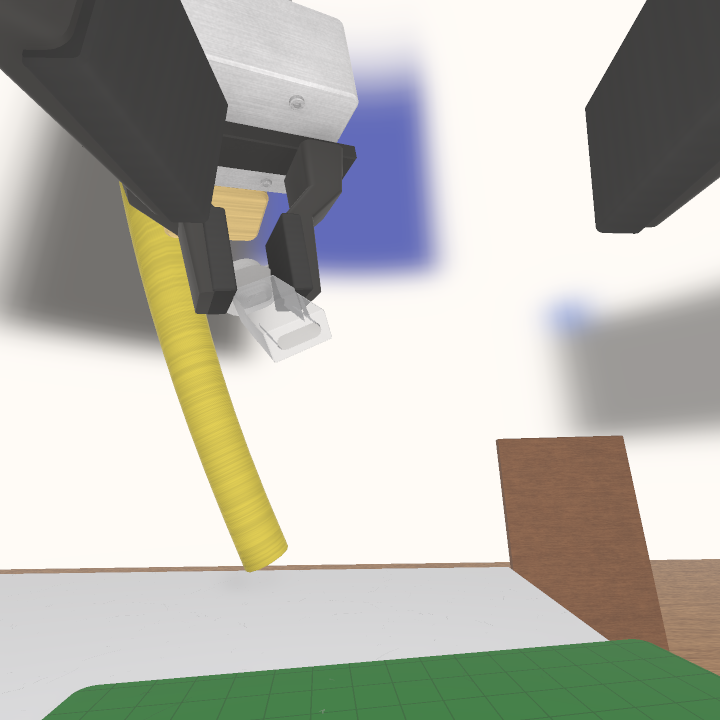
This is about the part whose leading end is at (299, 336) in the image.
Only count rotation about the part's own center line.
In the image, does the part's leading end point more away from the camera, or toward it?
toward
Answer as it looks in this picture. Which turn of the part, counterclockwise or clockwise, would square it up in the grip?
clockwise
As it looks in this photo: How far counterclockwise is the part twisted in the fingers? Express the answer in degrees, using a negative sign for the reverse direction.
19.4
